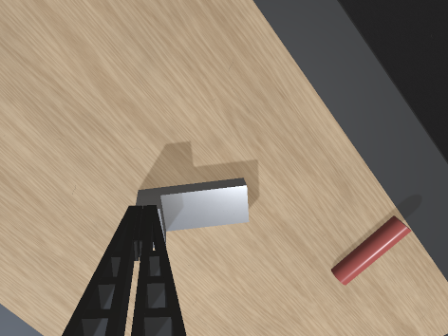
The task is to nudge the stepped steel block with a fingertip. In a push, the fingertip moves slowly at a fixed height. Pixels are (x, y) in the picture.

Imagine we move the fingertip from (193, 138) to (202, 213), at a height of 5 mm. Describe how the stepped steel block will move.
It slides, and turns clockwise by about 35° (seen from above).
